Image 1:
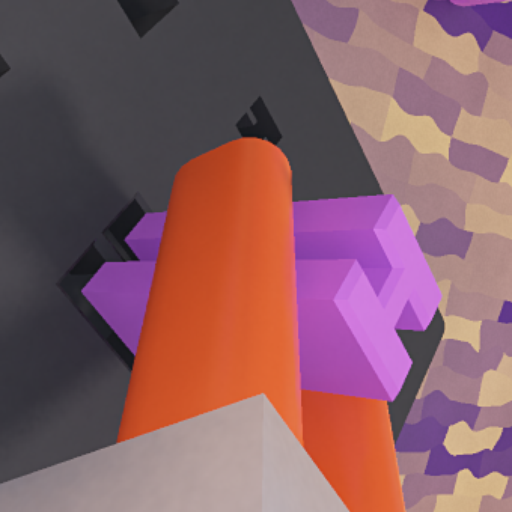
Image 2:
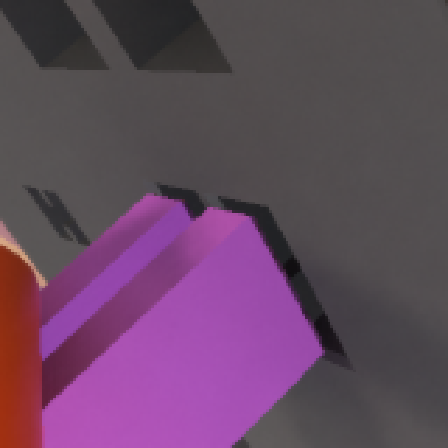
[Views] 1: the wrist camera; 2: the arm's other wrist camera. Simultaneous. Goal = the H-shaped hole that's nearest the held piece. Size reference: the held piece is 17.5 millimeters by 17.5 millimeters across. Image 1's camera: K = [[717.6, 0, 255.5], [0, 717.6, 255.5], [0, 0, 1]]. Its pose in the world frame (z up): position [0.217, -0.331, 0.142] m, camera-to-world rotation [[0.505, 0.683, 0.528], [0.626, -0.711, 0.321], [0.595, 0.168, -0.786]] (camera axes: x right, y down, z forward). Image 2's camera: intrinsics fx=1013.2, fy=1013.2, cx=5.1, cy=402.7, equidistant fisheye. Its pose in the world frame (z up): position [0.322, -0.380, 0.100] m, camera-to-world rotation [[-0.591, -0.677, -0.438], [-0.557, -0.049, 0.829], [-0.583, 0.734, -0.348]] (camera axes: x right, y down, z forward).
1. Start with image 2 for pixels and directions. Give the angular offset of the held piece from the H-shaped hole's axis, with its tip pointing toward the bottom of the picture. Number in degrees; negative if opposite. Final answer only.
0

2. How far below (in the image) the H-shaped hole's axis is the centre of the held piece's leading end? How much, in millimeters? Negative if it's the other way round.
-1.0

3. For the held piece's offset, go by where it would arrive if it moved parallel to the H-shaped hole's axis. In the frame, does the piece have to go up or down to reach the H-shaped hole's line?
It has to go down in the frame.

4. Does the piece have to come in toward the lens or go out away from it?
out

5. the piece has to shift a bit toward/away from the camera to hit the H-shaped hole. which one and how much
away, 0.7 mm

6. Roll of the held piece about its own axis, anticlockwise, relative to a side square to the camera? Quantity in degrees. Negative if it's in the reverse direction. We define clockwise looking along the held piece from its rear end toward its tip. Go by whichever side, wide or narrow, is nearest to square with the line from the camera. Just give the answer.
-33

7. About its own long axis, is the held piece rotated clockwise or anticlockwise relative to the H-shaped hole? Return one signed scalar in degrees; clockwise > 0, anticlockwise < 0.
-1
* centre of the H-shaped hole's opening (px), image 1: (136, 284)
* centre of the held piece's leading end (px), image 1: (141, 290)
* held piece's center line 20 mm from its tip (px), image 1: (232, 292)
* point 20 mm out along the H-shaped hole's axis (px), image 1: (227, 285)
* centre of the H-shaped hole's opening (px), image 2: (246, 272)
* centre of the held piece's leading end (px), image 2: (240, 264)
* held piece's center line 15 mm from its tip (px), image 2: (137, 362)
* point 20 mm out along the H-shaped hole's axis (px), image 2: (110, 405)
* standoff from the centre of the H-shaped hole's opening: 0.2 mm
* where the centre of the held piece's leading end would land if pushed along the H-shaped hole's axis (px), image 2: (241, 263)
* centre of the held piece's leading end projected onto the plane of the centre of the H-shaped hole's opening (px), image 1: (140, 290)
